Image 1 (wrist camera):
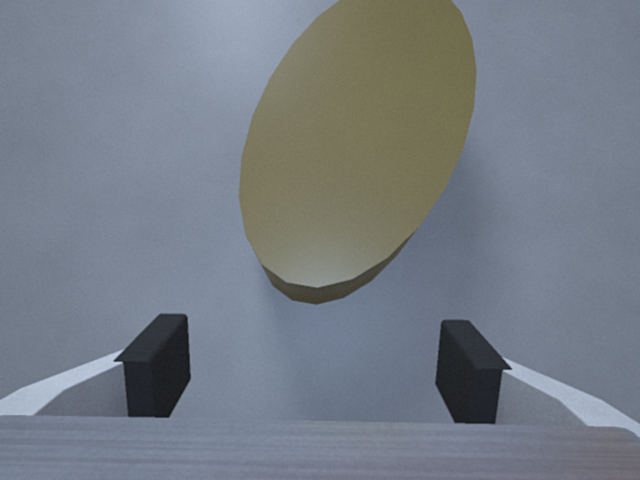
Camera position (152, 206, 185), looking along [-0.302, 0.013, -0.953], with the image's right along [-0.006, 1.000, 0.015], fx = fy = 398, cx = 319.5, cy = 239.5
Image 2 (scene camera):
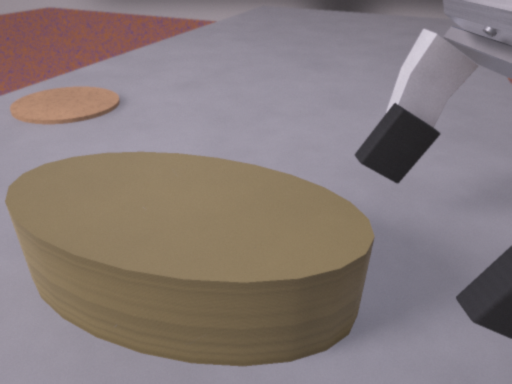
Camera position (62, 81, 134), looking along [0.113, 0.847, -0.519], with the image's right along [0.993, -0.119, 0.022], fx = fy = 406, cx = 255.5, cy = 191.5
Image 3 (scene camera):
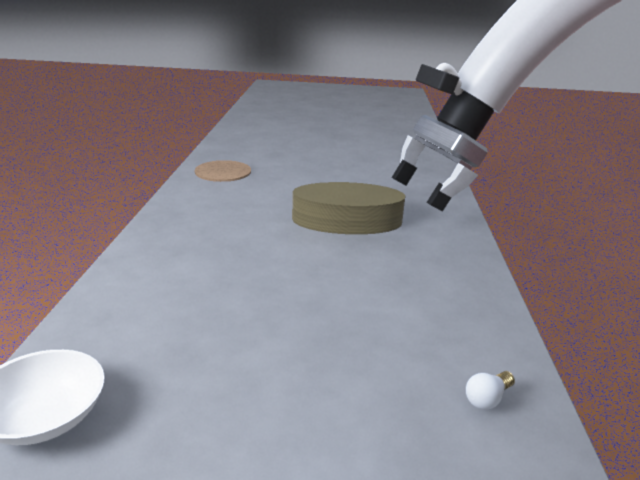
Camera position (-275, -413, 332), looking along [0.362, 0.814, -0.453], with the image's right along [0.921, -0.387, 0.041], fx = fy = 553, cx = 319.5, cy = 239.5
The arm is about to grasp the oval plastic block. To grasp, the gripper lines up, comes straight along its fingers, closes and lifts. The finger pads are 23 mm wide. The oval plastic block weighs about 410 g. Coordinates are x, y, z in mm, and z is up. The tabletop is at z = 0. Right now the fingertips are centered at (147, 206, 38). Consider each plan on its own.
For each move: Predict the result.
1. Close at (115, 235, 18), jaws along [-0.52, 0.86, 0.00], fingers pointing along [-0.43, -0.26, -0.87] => A finger catches its edge, and pushes it aside.
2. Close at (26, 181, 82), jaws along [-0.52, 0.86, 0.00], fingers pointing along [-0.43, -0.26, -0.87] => The fingers miss it, and close on air.
